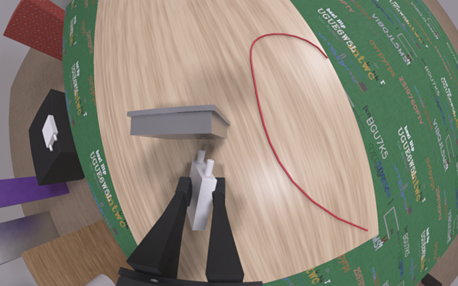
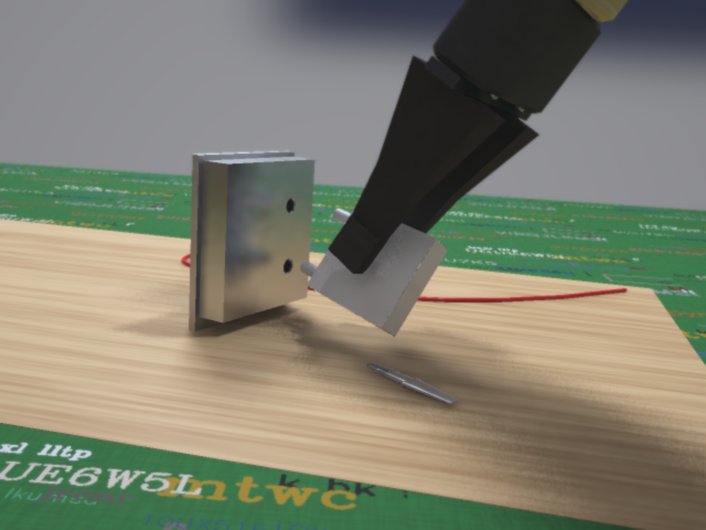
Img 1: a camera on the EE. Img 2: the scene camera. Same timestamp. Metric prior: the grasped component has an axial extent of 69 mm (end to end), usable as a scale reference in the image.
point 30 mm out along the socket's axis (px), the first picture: [201, 169]
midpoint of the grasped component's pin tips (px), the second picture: [320, 240]
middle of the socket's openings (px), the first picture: [200, 137]

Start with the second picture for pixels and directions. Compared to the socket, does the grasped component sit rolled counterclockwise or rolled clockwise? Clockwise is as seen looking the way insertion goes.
clockwise

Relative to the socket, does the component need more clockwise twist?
No.
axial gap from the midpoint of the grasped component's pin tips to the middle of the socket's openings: 16.2 mm
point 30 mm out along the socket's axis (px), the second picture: [337, 244]
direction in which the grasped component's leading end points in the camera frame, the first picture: [0.23, -0.96, -0.16]
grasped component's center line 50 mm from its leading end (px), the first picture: [196, 201]

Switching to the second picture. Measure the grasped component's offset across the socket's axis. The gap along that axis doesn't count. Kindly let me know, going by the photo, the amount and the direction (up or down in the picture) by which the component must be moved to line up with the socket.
Down, 1.0 mm

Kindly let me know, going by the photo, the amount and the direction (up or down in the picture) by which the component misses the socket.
Up, 1.0 mm

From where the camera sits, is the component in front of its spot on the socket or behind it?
behind
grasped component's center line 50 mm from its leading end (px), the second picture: [386, 273]

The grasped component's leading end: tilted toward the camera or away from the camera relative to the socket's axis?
away

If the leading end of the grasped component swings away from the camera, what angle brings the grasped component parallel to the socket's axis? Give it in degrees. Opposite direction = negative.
-13
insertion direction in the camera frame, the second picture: [-0.84, -0.17, 0.52]
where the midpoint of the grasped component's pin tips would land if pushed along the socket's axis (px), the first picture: [206, 137]
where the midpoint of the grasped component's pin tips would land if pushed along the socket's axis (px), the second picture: [295, 235]

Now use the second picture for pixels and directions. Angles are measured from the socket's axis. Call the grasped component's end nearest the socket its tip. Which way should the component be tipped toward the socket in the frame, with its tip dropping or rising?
dropping

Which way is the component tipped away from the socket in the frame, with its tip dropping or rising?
rising
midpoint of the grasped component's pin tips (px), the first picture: [206, 154]

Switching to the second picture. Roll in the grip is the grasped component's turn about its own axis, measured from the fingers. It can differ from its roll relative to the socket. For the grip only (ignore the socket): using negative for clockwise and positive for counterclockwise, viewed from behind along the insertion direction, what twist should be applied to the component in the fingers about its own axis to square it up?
21°

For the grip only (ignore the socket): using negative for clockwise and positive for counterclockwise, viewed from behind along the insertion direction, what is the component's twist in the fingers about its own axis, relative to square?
-21°
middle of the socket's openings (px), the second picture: [289, 236]
